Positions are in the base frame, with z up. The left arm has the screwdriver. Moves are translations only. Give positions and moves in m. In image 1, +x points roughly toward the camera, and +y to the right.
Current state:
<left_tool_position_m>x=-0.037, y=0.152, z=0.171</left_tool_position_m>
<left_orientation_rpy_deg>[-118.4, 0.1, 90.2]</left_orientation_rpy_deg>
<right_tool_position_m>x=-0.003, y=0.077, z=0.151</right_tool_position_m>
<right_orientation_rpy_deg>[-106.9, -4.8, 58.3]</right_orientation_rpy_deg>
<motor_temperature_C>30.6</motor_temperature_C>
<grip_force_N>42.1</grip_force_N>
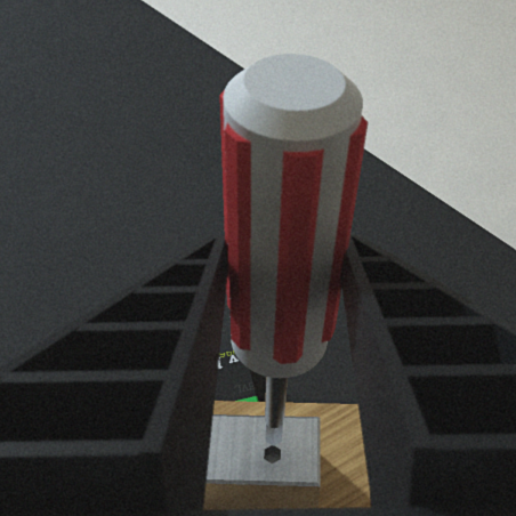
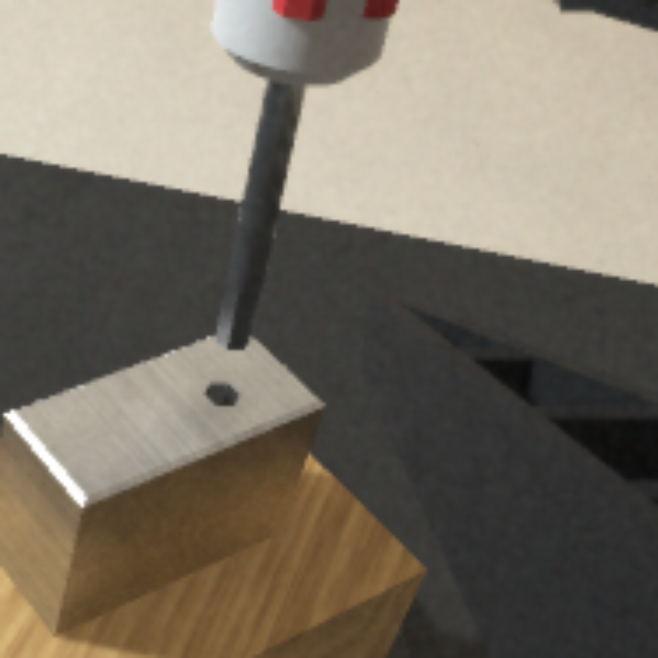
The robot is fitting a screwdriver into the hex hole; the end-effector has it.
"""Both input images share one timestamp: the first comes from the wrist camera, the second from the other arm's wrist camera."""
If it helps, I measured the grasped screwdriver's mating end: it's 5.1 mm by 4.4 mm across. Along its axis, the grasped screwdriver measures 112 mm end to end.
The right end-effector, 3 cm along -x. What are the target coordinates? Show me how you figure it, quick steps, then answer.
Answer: Now at x=-0.003, y=0.077, z=0.151
Move by x=-0.030, y=0.000, z=0.000
x: -0.003 - 0.030 = -0.033
y: 0.077 + 0.000 = 0.077
z: 0.151 + 0.000 = 0.151
Answer: x=-0.033, y=0.077, z=0.151
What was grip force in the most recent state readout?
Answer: 42.1 N
